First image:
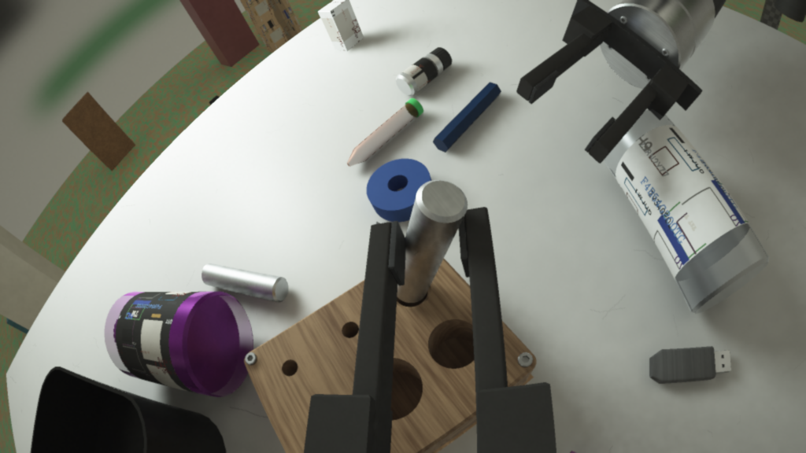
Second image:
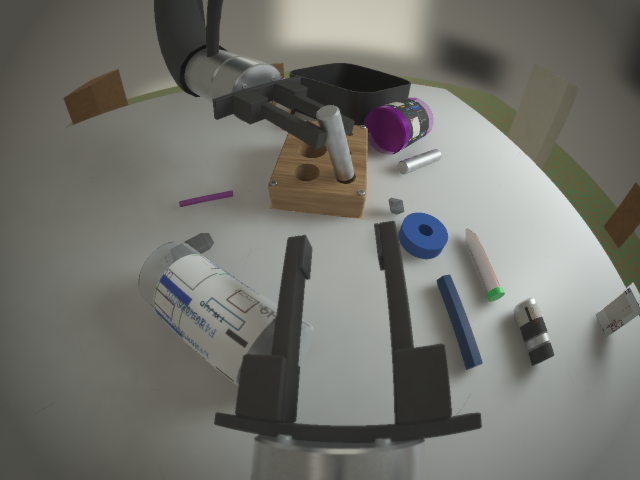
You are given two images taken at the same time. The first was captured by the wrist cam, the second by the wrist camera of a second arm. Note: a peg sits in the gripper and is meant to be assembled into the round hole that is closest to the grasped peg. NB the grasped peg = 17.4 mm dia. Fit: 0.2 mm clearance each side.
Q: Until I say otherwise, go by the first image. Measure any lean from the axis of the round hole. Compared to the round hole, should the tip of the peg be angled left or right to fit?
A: Right.
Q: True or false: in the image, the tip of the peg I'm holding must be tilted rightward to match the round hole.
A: True
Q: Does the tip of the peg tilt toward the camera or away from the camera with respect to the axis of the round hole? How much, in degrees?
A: Away, 9.7 degrees
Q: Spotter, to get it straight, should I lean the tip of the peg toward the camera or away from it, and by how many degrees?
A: Toward the camera, 9.7°
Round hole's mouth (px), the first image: [410, 290]
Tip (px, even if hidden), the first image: [409, 287]
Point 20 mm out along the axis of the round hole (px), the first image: [404, 270]
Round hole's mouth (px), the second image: [344, 176]
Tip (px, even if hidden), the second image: [345, 174]
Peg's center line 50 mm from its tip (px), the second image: [334, 136]
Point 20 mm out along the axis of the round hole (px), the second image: [346, 160]
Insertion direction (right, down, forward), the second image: [-0.02, 0.55, 0.83]
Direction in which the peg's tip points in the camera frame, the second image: [0.24, 0.41, 0.88]
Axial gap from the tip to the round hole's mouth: 2.3 mm
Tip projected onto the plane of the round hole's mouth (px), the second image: [345, 176]
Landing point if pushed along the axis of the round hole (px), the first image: [410, 289]
